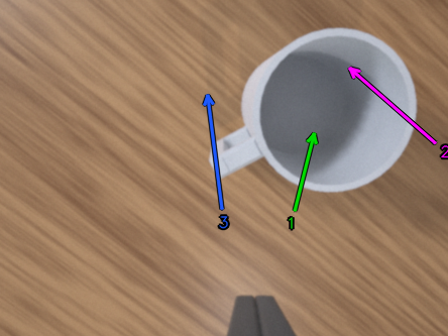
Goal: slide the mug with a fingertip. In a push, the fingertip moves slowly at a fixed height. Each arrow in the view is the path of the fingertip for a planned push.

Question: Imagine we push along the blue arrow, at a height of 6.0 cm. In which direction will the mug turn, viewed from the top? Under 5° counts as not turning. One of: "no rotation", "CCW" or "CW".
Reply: CW
